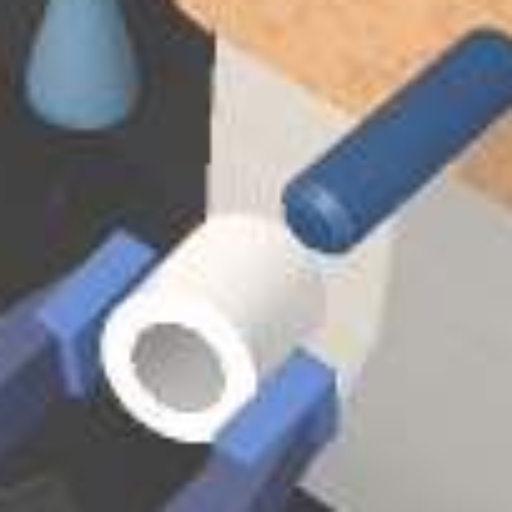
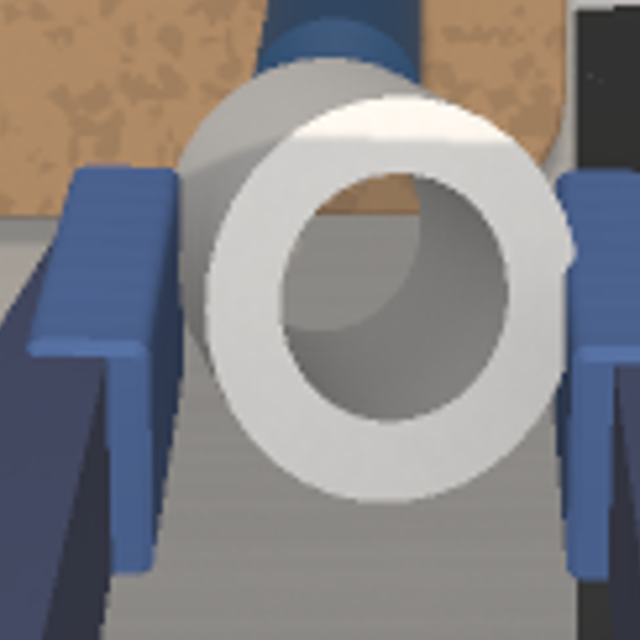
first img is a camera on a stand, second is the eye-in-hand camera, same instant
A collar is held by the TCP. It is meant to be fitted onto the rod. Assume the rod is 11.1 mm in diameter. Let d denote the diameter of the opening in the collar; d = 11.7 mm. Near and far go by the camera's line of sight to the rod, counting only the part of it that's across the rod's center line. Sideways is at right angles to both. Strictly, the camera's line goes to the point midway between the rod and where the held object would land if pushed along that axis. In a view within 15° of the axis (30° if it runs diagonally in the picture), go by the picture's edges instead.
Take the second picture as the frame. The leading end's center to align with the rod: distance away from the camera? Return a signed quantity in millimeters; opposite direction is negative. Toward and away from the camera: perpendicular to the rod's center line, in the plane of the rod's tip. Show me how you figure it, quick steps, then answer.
The second picture: leading end at [324, 225], rod at [334, 112]
The first picture: leading end at [253, 285], rod at [309, 225]
Let g be the gap along the axis, d the offset away from the second picture's camera, and s the offset to the right in the second picture
s ≈ 0.1 mm
In the second picture it looks 6.3 mm out along the axis: 0.39 g + 0.92 d = 6.3
In the first picture it looks 9.6 mm out along the axis: 0.83 g + 0.52 d - 0.21 s = 9.6
Solving: g = 9.9 mm, d = 2.6 mm
Answer: -2.6
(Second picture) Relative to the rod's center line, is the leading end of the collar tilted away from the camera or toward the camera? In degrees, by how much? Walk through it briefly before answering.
Leading end at [324, 225]
20 mm back along its center line: [393, 293]
If it were straight, that would be at [305, 410]
The difference has a component of 111.9 px toward the camera
At about 19.16 px/mm, that's 111.9 / 19.16 = 5.8 mm
Its rear end leans asin(5.8 / 20) = 17° that way, so its leading end points away from the camera
Answer: away, 17 degrees
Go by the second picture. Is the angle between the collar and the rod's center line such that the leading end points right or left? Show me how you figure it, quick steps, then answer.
Leading end at [324, 225]
20 mm back along its center line: [393, 293]
If it were straight, that would be at [305, 410]
The difference has a component of 75.9 px right
At about 19.91 px/mm, that's 75.9 / 19.91 = 3.8 mm
Its rear end leans asin(3.8 / 20) = 11° that way, so its leading end points left
Answer: left
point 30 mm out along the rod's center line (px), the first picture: [143, 368]
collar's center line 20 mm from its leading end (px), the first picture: [180, 365]
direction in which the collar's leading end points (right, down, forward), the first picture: [0.43, -0.39, 0.82]
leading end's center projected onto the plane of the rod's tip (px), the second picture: [331, 153]
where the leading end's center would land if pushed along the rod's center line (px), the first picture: [306, 239]
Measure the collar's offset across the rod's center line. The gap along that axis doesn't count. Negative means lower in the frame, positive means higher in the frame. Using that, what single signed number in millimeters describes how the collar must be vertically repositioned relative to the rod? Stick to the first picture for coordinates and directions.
+1.1 mm
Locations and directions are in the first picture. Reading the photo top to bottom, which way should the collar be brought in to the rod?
Toward the top
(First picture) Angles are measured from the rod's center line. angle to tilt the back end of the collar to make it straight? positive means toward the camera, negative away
-20°
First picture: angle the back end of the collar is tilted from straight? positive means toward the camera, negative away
+20°
